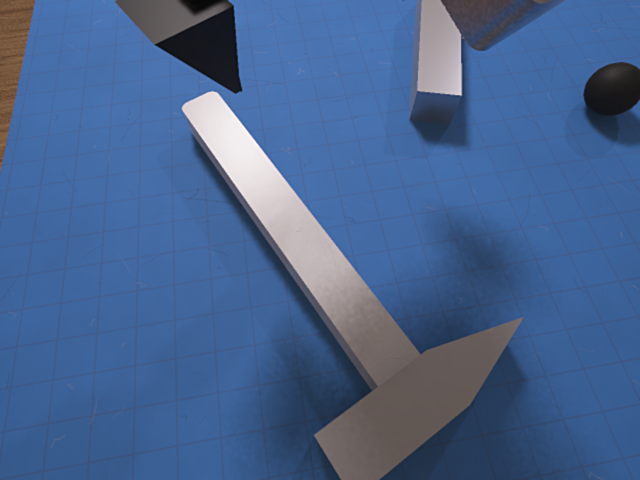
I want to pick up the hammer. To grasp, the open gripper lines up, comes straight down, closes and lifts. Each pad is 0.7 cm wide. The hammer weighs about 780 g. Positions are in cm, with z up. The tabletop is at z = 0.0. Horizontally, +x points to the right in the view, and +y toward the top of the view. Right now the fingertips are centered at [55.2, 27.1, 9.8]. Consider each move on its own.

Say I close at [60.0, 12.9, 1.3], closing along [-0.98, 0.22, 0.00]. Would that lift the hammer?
No.

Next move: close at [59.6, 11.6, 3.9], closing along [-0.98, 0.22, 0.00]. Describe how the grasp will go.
The fingers miss it, and close on air.
